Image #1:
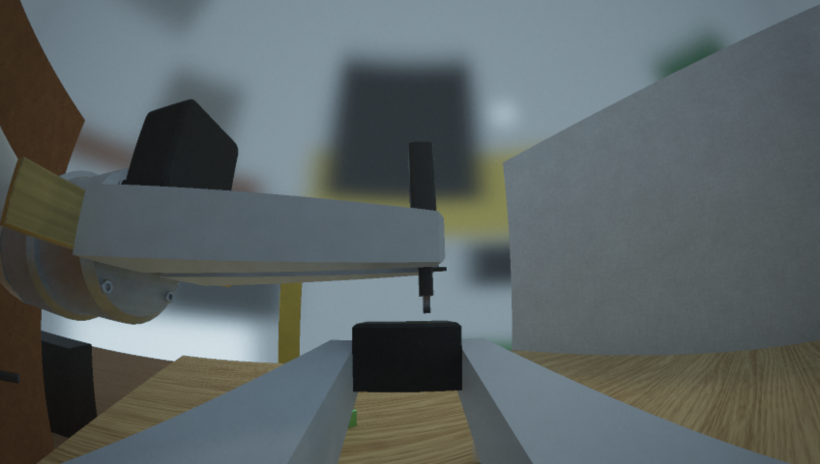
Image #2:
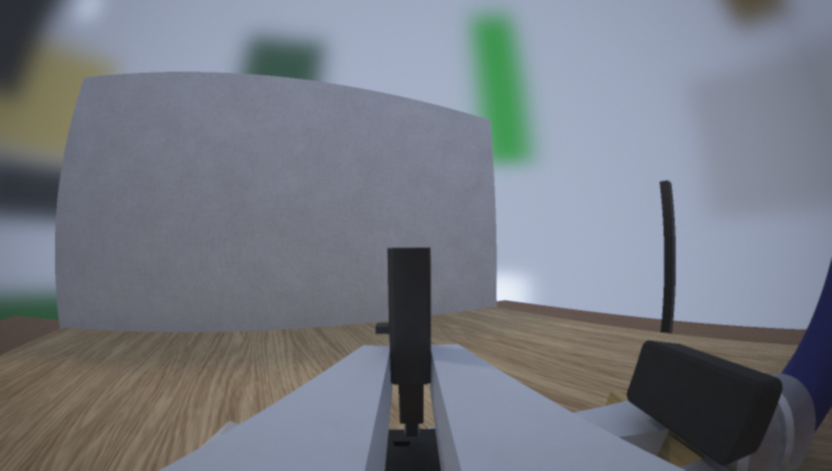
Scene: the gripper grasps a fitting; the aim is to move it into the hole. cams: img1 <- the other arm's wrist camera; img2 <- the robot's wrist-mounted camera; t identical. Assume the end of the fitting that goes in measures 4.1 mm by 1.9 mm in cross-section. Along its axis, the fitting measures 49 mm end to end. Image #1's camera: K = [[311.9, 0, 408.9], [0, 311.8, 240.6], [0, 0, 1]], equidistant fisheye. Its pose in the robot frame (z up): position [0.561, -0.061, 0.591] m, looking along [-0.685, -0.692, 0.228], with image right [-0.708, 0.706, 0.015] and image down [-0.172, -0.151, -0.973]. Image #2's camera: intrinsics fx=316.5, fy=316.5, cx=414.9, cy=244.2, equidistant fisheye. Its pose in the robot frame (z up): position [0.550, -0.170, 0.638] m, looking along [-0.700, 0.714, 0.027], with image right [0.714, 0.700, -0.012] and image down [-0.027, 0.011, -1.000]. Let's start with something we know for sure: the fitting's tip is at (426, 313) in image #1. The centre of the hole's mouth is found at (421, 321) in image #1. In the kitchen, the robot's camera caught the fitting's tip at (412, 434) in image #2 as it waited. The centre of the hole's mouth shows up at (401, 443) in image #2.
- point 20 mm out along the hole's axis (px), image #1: (420, 250)
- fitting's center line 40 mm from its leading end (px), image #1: (421, 175)
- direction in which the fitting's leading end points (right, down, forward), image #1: [0.03, 0.97, -0.23]
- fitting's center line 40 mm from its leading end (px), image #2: (409, 286)
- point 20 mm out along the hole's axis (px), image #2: (399, 377)
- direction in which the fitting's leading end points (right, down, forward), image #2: [0.01, 1.00, 0.02]
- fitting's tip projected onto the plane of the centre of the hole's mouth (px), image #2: (412, 441)
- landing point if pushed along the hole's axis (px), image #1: (426, 321)
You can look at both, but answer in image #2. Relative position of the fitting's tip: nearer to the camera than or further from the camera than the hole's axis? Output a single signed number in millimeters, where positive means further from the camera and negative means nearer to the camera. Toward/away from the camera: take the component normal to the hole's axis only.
1
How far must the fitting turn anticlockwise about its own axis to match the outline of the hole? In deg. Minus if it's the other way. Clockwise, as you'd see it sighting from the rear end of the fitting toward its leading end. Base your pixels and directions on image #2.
0
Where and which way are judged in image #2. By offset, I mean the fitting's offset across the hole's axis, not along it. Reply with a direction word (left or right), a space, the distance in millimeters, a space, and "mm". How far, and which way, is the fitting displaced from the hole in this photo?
right 3 mm
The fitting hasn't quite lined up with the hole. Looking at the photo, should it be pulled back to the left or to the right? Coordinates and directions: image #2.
It should be pulled back to the left.
